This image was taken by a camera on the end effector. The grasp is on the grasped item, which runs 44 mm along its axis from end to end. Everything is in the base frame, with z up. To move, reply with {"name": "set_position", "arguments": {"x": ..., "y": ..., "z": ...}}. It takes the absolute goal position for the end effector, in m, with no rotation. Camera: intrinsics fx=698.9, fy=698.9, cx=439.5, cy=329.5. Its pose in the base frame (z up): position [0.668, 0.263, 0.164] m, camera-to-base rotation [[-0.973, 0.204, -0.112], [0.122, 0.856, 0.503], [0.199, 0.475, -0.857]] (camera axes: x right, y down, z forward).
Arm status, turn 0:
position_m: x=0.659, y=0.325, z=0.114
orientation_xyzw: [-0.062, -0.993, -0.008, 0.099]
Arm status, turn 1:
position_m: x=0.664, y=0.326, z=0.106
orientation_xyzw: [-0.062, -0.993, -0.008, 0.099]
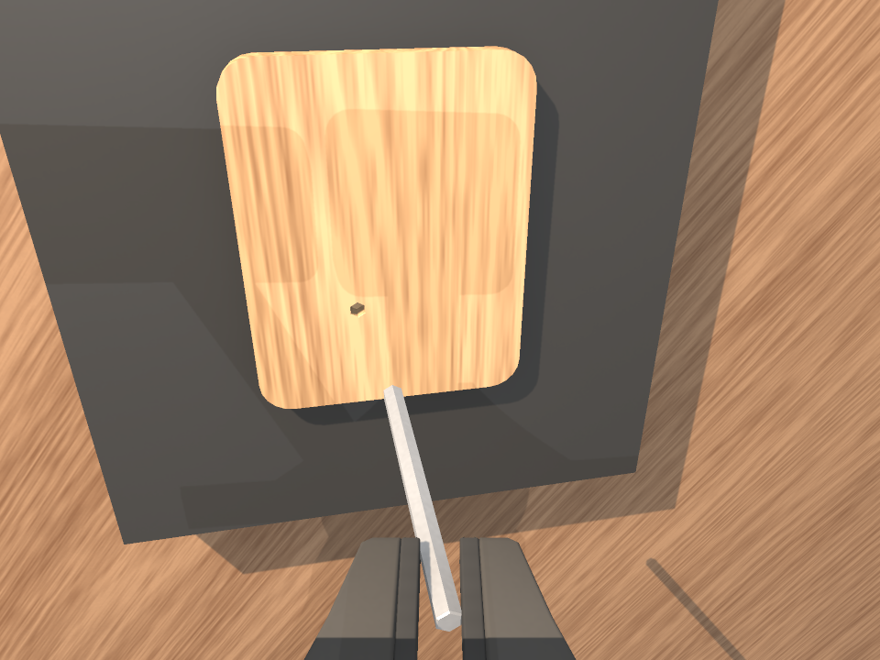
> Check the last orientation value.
[-0.062, -0.993, -0.008, 0.099]
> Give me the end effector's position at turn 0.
x=0.659, y=0.325, z=0.114
